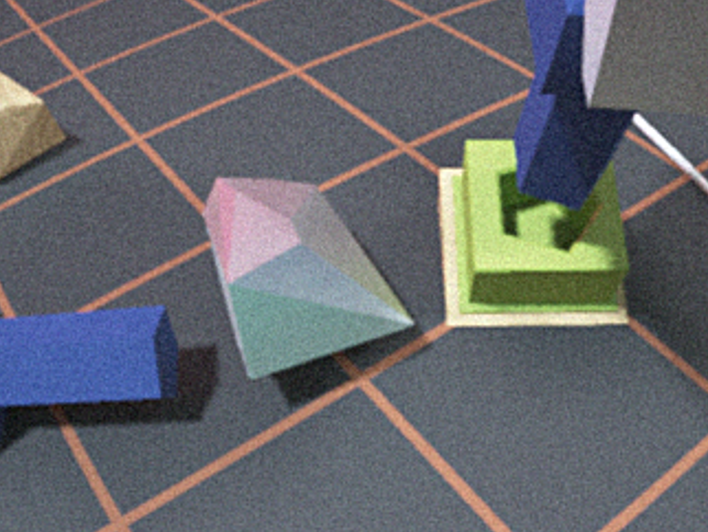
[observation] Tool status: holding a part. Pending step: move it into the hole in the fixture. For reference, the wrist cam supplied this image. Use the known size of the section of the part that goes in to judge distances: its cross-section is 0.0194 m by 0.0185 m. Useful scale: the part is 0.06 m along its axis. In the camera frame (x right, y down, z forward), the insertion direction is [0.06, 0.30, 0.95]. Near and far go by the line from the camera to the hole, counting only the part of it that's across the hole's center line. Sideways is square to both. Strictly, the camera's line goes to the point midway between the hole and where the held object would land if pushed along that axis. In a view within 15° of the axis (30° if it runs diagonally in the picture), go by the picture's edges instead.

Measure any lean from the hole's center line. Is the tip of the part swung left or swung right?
It's swung left.
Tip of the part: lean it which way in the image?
Right
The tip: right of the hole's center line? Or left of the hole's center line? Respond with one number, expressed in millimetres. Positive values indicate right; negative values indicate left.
-0.3
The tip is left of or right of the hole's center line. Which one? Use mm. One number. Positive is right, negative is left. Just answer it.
-0.3
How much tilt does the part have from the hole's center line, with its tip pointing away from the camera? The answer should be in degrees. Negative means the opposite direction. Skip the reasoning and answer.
-1
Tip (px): [557, 166]
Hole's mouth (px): [546, 202]
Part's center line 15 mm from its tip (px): [576, 123]
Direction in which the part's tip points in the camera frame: [0.00, 0.30, 0.95]
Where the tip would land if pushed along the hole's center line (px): [545, 201]
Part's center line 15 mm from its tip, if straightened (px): [571, 123]
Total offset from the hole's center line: 0.4 mm
